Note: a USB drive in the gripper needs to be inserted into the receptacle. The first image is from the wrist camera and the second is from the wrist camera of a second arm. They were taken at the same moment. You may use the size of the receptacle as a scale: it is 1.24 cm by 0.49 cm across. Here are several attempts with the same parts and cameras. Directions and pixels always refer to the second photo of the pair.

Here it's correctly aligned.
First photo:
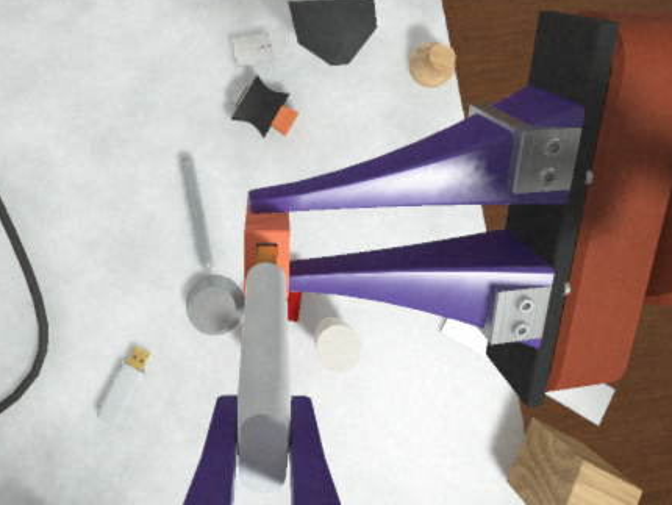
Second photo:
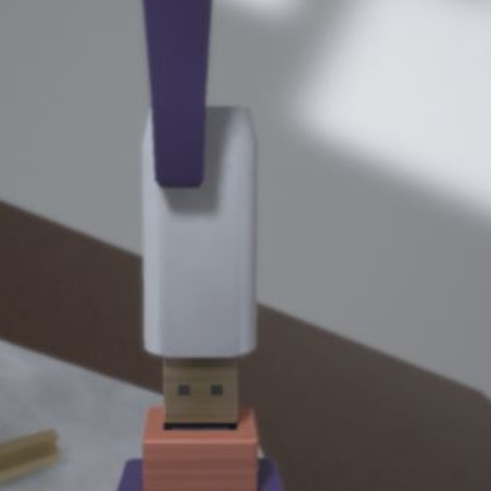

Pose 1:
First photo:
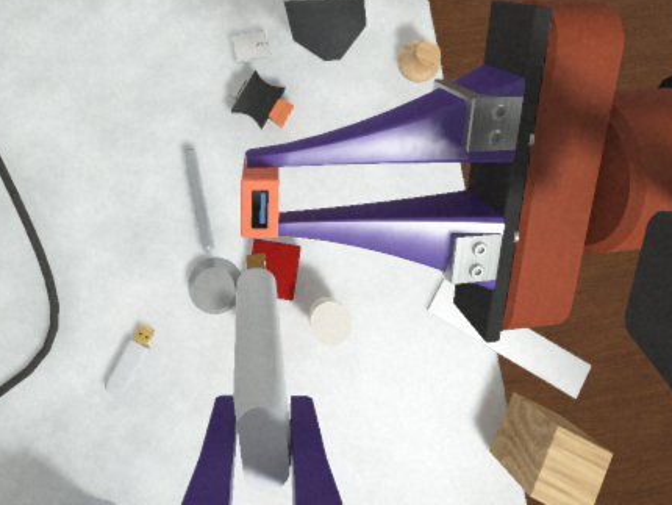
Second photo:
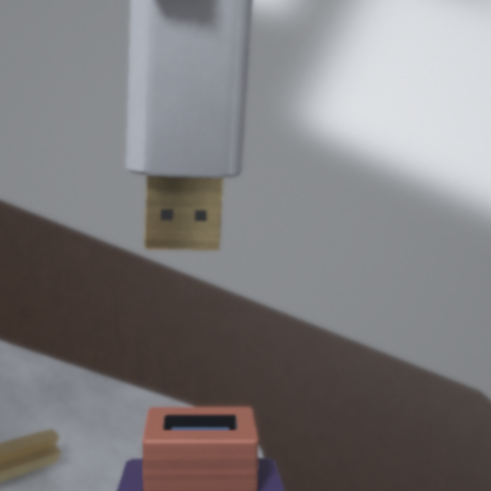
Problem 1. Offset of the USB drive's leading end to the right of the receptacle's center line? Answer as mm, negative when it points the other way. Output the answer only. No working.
-3.1

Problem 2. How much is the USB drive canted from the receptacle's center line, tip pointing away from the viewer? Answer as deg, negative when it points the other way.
2.6

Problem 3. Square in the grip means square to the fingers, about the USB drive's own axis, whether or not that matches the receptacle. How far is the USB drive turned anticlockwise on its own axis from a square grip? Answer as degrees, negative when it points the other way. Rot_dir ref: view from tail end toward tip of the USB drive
6.3

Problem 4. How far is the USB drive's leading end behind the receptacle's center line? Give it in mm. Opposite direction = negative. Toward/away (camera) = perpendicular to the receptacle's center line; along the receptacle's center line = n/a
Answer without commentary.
-0.1

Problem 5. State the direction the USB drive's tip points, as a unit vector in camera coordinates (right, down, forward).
[-0.05, 0.99, 0.15]

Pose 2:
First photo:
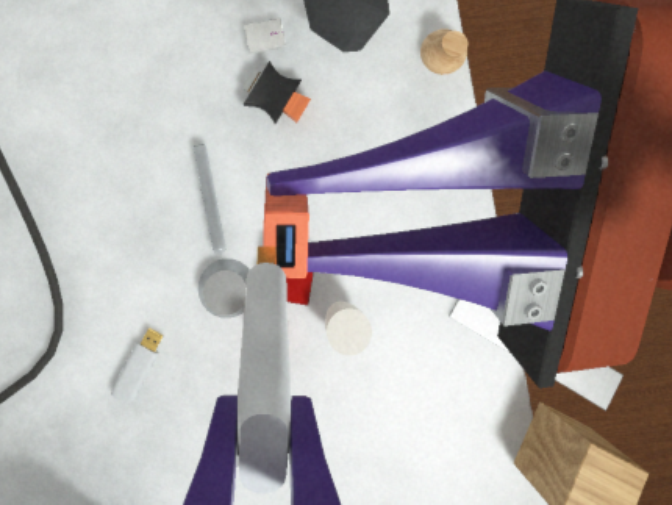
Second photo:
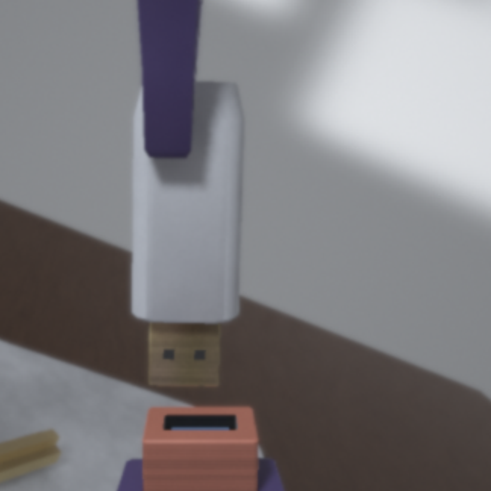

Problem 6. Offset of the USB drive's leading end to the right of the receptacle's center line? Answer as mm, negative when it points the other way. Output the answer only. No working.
-2.8

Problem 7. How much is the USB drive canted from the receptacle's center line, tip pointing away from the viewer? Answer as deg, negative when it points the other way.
0.8

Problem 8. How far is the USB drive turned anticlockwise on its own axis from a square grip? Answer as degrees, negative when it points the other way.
0.0

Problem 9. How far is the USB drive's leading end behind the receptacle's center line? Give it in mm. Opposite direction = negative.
4.6

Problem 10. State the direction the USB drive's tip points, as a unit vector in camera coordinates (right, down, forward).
[-0.02, 0.99, 0.12]
